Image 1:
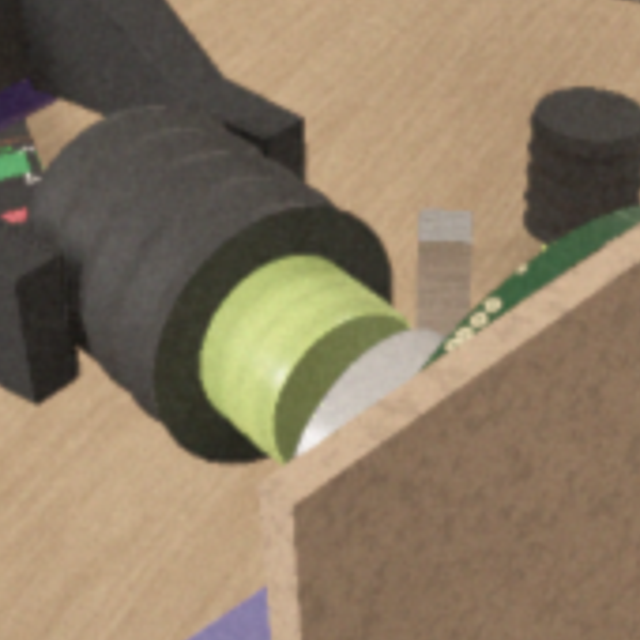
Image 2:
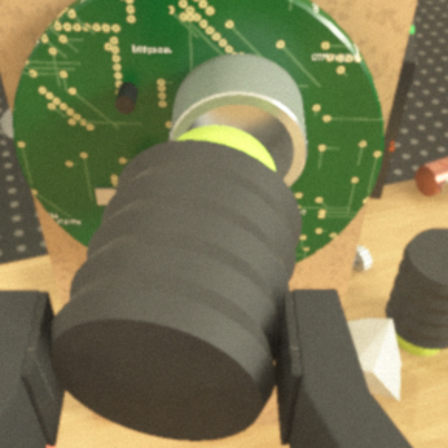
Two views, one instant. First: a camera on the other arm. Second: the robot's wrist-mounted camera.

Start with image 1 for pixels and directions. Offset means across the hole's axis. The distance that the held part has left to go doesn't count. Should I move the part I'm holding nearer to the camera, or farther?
I should move it nearer.
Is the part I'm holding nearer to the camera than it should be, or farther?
It's farther than it should be.
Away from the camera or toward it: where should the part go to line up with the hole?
Toward it
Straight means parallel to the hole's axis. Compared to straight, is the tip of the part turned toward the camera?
Yes
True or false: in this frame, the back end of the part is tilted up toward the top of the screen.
True
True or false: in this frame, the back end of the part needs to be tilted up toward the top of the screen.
False
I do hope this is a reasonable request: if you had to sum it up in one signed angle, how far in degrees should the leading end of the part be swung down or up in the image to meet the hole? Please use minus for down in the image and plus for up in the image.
+6°
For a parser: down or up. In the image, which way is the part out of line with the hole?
up
